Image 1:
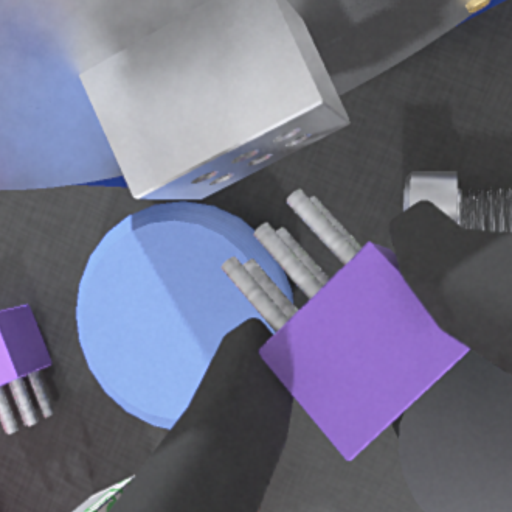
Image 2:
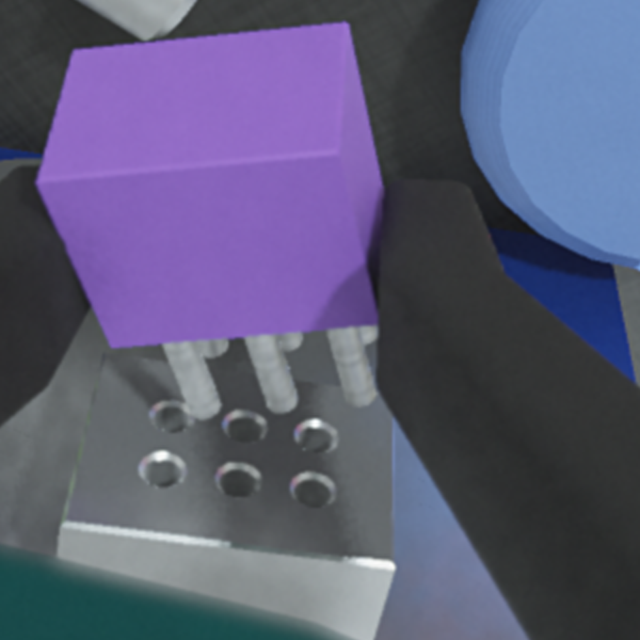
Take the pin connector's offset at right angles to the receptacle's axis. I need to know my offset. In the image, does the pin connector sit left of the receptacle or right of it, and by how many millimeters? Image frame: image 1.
Left of it, 2.6 mm
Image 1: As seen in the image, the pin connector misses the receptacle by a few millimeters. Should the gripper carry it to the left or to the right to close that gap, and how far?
To the right, 2.6 mm
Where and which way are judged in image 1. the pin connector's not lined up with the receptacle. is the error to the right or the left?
to the left
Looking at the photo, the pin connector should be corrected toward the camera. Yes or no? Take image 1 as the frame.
Yes
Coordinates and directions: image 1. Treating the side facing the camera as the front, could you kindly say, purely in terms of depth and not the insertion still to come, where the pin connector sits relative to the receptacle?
Behind it
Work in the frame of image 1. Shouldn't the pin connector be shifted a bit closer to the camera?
Yes
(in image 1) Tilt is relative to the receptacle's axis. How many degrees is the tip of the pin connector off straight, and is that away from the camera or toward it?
14.3°, away from the camera
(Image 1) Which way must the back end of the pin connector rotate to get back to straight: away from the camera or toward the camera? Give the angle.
Away from the camera, 14.3°
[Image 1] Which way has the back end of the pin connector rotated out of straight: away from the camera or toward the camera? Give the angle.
Toward the camera, 14.3°
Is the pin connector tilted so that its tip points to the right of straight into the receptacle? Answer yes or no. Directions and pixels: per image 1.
no
